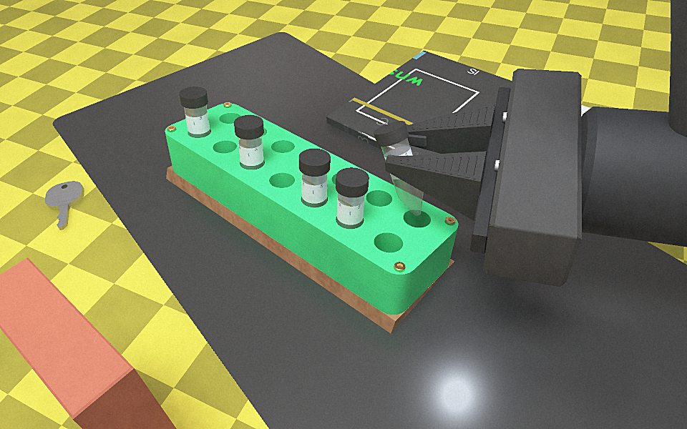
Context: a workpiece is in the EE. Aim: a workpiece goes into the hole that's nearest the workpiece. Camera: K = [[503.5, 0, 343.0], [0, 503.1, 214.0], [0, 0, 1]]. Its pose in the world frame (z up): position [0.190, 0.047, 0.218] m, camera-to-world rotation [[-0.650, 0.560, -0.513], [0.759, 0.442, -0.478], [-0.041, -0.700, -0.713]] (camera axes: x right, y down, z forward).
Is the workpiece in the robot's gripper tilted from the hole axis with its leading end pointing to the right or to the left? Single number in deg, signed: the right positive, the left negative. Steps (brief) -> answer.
Leading end at (417, 214)
30 mm back along its center line: (400, 161)
If it were straight, that would be at (426, 165)
The difference has a component of 26.7 px to the left
At about 2.09 px/mm, that's 26.7 / 2.09 = 12.8 mm
Its rear end leans asin(12.8 / 30) = 25° that way, so its leading end points to the right
=> 25
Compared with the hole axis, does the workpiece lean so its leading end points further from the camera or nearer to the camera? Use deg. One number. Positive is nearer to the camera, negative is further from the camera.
12
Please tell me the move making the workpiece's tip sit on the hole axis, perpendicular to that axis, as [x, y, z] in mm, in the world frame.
[0.4, 0.2, 0.0]
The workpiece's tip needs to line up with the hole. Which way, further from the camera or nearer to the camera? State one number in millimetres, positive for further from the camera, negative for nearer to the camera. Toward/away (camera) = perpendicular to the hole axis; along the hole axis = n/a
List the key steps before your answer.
Leading end at (417, 214), hole at (416, 218)
Gap along the axis ≈ 2.5 mm
Pushed straight in, it lands at (416, 218)
Its miss has a component of 0.5 px further from the camera
Scale that way ≈ 1.23 px/mm
Offset = 0.5 / 1.23 = 0.4 mm
=> -0.4
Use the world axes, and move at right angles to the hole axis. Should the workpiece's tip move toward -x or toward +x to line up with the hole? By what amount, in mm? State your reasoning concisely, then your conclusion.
Move to the right ≈ 0.0 mm, along [-0.46, 0.88, -0.06]
Move further from the camera ≈ -0.4 mm, along [-0.88, -0.47, -0.11]
x: 0.0 × -0.46 + -0.4 × -0.88 = 0.4 mm
=> 0.4 mm +x
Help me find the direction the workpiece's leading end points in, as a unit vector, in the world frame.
[0.07, 0.46, -0.88]
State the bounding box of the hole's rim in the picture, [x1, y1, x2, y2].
[403, 209, 430, 227]
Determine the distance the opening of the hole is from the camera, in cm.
26.2 cm
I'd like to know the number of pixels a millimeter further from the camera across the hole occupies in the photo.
1.2
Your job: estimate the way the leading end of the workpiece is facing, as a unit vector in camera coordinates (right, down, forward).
[0.34, 0.86, 0.37]
